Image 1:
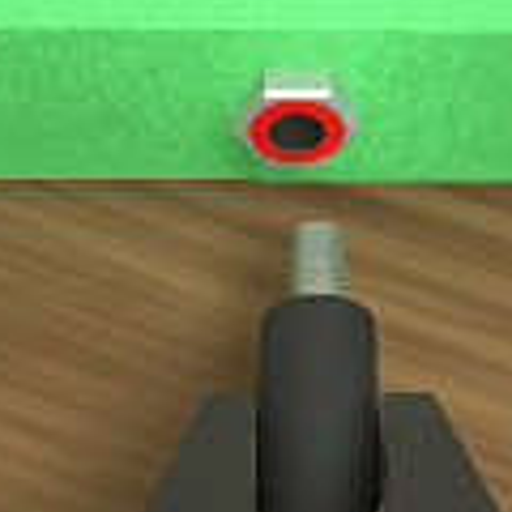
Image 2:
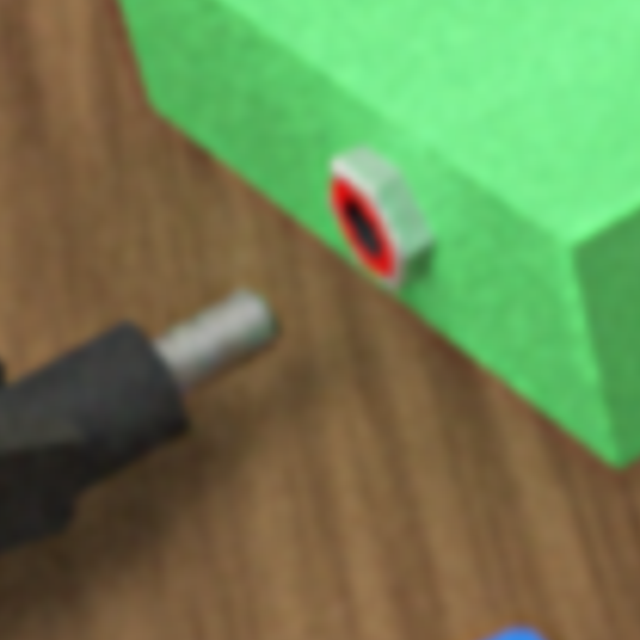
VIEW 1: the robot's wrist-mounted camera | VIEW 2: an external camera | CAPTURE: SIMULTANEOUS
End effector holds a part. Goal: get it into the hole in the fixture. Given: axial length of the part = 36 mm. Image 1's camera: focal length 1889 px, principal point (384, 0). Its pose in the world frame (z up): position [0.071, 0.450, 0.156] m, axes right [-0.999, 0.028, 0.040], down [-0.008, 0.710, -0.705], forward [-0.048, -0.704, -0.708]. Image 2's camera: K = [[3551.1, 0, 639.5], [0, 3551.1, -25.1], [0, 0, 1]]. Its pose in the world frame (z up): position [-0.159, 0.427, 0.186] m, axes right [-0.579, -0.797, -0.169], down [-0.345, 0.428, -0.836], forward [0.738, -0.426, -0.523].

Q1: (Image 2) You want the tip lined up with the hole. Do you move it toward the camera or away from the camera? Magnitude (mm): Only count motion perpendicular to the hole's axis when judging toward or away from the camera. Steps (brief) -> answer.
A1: Image 2: tip at (267, 314), hole at (363, 228)
Image 1: tip at (317, 232), hole at (296, 132)
Let g be the gap along the axis, d the offset away from image 2's camera, and s the offset downward in image 2
s ≈ 2.5 mm
In image 2 it looks 10.4 mm out along the axis: 0.94 g + 0.33 d = 10.4
In image 1 it looks 2.0 mm across the axis (right is positive): -0.8 d + 0.6 s = 2.0
Solving: g = 11.3 mm, d = -0.6 mm
Answer: Away, 0.6 mm
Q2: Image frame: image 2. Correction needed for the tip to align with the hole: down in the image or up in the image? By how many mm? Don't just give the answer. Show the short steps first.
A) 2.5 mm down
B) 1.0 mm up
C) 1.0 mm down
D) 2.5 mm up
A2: Tip at (267, 314), hole at (363, 228)
Gap along the axis ≈ 11.3 mm
Pushed straight in, it lands at (379, 252)
Its miss has a component of 29.2 px down in the image
Scale that way ≈ 11.78 px/mm
Offset = 29.2 / 11.78 = 2.5 mm
Answer: D
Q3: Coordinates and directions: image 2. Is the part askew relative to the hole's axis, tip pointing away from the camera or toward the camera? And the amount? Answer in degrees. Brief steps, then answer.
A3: If it were straight, the part would be seen about 73° from end-on
It's seen about 73° from end-on
Its rear end leans 73 - 73 = 0°
Answer: 0°
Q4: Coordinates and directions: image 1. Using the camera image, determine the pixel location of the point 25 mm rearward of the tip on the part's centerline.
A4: (318, 463)
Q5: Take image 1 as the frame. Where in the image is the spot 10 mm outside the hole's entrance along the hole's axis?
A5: (296, 211)
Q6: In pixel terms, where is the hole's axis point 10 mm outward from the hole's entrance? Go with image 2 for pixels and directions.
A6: (263, 282)
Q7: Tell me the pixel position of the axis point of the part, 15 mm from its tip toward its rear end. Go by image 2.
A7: (112, 400)
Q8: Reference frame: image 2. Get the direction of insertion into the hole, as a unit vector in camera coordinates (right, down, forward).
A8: [0.80, -0.43, 0.43]
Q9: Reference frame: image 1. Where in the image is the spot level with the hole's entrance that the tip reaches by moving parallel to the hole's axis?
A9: (317, 142)
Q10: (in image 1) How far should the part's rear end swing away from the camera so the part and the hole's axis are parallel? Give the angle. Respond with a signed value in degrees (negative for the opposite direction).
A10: 0
